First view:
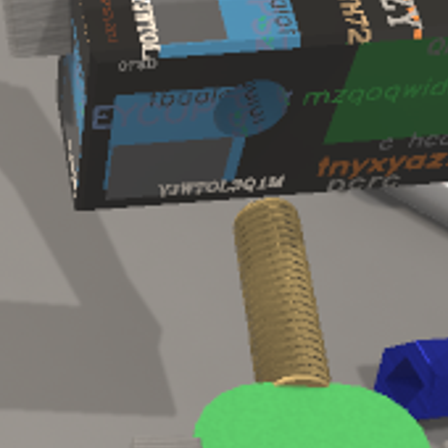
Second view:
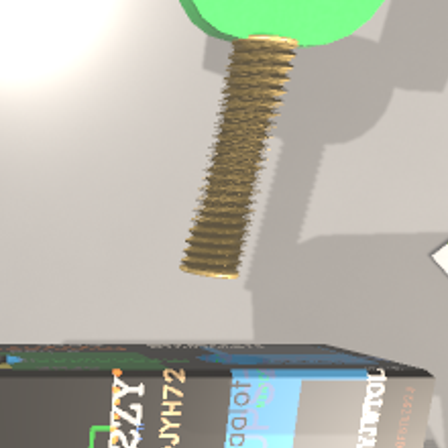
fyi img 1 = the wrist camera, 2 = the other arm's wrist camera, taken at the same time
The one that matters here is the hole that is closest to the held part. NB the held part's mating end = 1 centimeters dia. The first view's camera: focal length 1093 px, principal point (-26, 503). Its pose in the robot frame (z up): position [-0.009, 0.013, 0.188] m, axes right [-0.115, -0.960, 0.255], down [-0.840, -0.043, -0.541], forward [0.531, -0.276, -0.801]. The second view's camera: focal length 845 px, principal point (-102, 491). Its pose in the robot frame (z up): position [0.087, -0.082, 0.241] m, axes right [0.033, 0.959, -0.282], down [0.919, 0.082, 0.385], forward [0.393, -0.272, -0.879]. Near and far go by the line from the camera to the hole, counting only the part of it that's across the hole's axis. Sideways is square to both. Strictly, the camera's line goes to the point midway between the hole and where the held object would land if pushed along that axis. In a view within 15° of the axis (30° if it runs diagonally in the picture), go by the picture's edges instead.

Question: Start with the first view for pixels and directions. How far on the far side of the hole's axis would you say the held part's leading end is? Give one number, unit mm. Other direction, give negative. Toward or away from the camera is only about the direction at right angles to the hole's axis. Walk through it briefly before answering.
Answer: The first view: tip at (265, 220), hole at (250, 109)
The second view: tip at (208, 273), hole at (234, 359)
Let g be the gap along the axis, d the offset away from the first view's camera, and s the offset to the right in the first view
s ≈ -1.9 mm
In the first view it looks 16.2 mm out along the axis: 0.74 g + 0.67 d = 16.2
In the second view it looks 13.8 mm out along the axis: 0.99 g + 0.09 d - 0.09 s = 13.8
Solving: g = 12.9 mm, d = 10.0 mm
Final answer: 10.0
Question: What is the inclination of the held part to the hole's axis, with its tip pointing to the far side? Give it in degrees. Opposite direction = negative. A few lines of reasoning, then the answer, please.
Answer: Tip at (265, 220)
30 mm back along its center line: (291, 374)
If it were straight, that would be at (308, 388)
The difference has a component of 15.5 px to the near side
At about 3.49 px/mm, that's 15.5 / 3.49 = 4.4 mm
Its back end leans asin(4.4 / 30) = 8° that way, so its tip points to the far side
Final answer: 8
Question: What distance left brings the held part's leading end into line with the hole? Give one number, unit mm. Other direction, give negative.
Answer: -1.9
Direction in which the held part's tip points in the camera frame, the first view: [0.02, -0.84, 0.54]
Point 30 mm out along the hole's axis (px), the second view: (257, 156)
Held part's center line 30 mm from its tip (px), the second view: (257, 73)
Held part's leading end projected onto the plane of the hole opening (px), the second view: (200, 350)
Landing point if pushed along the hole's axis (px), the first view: (249, 157)
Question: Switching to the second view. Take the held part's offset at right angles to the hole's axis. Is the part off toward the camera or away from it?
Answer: away
